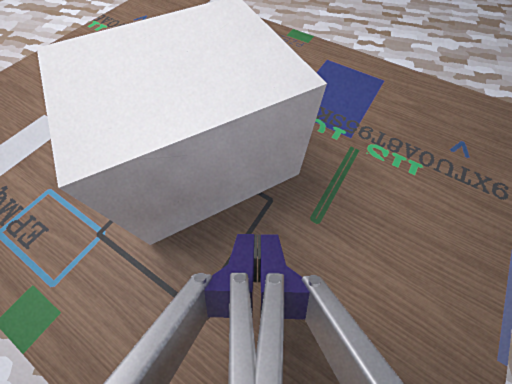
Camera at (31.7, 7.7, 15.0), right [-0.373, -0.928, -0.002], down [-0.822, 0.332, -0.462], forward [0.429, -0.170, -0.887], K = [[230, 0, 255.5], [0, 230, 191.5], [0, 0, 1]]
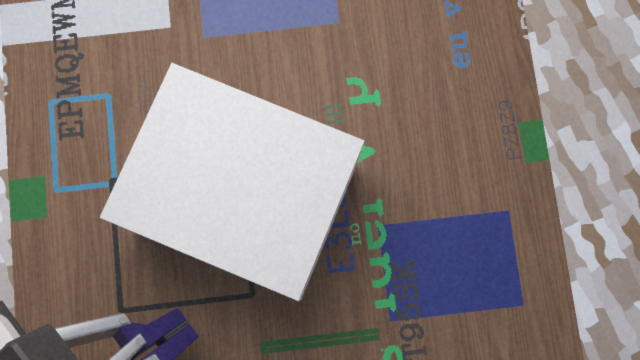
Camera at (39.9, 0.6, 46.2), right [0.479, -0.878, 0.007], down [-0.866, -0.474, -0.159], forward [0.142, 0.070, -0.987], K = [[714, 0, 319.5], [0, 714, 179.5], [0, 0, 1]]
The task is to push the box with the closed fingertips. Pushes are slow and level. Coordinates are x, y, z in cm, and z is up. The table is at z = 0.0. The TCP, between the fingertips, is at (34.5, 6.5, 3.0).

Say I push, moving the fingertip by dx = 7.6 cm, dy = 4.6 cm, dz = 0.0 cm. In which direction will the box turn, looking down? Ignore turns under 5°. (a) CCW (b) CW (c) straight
b

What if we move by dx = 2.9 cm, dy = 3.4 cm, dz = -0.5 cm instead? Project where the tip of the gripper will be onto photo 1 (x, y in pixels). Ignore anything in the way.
(183, 223)
